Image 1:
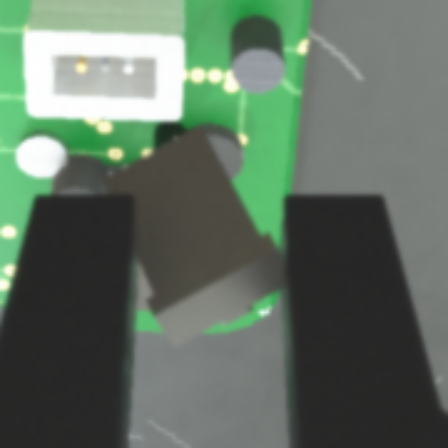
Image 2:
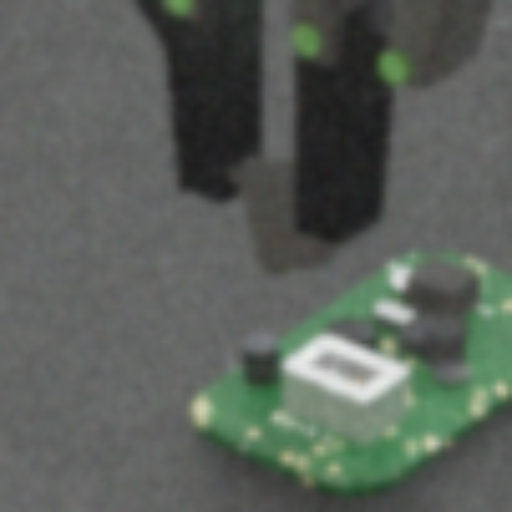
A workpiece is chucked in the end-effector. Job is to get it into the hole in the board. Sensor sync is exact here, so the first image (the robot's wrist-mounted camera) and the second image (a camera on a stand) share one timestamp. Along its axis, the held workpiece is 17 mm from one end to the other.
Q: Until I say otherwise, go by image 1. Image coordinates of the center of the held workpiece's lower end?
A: (159, 165)
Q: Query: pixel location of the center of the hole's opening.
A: (104, 77)
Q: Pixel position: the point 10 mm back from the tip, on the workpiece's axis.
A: (196, 239)
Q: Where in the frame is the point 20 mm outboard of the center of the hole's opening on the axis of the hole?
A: (91, 204)
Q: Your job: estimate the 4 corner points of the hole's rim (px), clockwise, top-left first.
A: (49, 53), (158, 56), (157, 100), (51, 97)
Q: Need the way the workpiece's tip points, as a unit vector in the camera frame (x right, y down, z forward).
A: [-0.36, -0.63, 0.69]
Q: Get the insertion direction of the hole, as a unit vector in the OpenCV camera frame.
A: [0.00, -0.61, 0.79]
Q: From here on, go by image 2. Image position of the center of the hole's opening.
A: (345, 367)
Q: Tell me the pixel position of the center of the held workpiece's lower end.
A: (301, 266)
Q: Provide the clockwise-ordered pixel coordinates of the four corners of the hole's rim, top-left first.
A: (304, 364), (328, 348), (386, 371), (363, 388)
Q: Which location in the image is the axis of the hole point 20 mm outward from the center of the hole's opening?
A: (343, 254)
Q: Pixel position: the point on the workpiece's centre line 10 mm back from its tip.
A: (284, 203)
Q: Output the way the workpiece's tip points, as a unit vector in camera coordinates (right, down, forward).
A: [0.26, 0.92, 0.30]
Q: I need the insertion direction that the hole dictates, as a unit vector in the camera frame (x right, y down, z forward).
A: [0.02, 0.82, 0.58]
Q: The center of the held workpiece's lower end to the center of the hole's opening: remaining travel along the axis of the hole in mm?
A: 17 mm
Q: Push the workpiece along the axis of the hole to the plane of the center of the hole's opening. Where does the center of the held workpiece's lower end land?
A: (303, 361)
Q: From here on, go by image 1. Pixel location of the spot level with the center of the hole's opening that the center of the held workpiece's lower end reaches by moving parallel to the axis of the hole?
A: (164, 60)
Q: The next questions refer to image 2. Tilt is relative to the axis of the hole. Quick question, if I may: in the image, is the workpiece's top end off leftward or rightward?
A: It is off 13° leftward.
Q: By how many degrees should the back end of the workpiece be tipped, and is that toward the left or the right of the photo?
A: 13°, toward the right.
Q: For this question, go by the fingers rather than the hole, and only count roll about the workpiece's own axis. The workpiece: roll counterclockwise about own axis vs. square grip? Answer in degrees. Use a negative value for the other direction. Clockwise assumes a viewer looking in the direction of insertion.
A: 20
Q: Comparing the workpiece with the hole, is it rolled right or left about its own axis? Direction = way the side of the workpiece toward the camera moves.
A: right
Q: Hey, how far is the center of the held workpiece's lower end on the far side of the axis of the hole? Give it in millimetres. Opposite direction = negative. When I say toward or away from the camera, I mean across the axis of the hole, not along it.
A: 2
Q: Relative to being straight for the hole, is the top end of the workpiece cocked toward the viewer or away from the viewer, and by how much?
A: Away from the viewer, 17°
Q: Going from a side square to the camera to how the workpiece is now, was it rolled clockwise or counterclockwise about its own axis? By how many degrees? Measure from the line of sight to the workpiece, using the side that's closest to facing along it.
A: Can't tell exactly from this view: somewhere between 45° clockwise and 13° clockwise. A closer look or another angle would help.
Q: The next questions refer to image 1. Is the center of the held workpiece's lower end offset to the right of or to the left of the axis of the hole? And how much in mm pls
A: right, 6 mm
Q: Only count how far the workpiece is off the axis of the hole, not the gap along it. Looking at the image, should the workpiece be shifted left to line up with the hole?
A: Yes
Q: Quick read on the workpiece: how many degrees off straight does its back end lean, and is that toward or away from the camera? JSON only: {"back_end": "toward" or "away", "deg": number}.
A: {"back_end": "away", "deg": 3}
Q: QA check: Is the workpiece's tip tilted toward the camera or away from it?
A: The tip is tilted 3° toward the camera.
